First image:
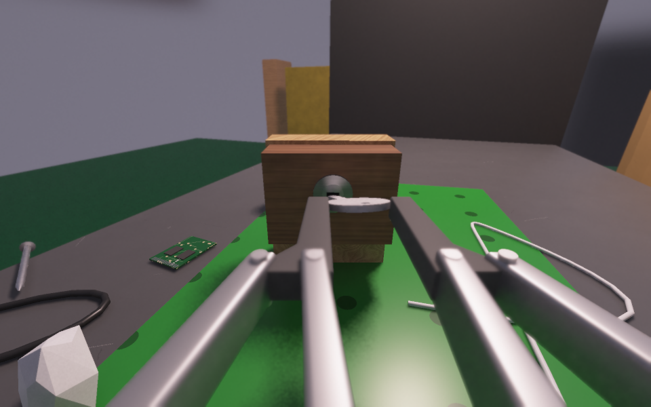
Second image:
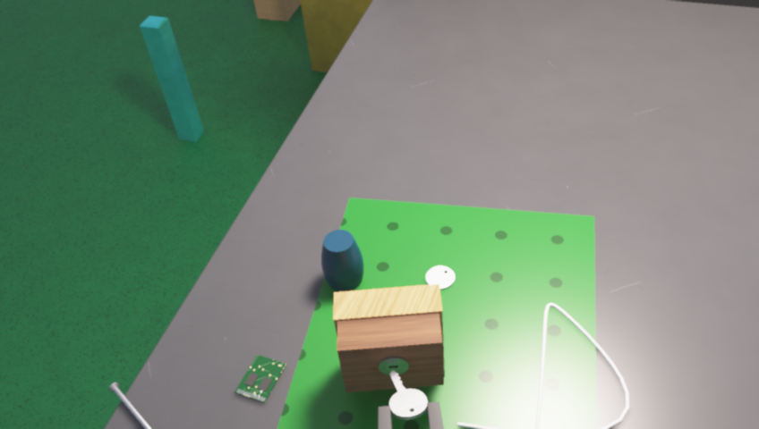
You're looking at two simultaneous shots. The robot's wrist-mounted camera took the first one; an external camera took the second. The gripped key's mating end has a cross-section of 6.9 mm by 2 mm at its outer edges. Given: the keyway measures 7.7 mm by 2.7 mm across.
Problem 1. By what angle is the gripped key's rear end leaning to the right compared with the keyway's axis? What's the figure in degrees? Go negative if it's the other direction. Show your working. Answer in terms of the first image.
Leading end at (332, 197)
50 mm back along its center line: (368, 207)
If it were straight, that would be at (335, 239)
The difference has a component of 35.8 px to the right
At about 2.4 px/mm, that's 35.8 / 2.4 = 14.9 mm
Its rear end leans asin(14.9 / 50) = 17° that way, so its leading end points to the left
So: 17
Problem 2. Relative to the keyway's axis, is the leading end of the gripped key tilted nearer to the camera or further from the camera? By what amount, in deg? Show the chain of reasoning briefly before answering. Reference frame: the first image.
Leading end at (332, 197)
50 mm back along its center line: (368, 207)
If it were straight, that would be at (335, 239)
The difference has a component of 24.8 px nearer to the camera
At about 2.15 px/mm, that's 24.8 / 2.15 = 11.5 mm
Its rear end leans asin(11.5 / 50) = 13° that way, so its leading end points further from the camera
So: Further, 13°
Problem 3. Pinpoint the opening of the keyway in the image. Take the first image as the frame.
(332, 194)
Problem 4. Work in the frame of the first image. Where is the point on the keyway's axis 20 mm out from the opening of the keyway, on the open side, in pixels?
(334, 207)
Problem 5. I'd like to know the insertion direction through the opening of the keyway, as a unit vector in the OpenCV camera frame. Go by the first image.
[0.01, -0.38, 0.92]
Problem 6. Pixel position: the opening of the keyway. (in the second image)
(393, 366)
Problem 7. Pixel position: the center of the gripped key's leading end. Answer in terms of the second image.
(393, 371)
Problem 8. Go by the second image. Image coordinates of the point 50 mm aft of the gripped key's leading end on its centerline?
(413, 414)
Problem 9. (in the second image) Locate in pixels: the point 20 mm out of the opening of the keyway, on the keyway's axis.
(394, 388)
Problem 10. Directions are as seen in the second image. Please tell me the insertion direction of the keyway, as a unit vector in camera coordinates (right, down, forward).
[-0.04, -0.70, 0.71]
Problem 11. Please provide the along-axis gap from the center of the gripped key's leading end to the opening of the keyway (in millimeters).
4.2 mm
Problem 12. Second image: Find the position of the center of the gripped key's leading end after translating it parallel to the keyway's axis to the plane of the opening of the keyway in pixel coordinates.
(392, 366)
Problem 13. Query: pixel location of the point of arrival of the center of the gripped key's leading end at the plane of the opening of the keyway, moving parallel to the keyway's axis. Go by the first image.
(331, 194)
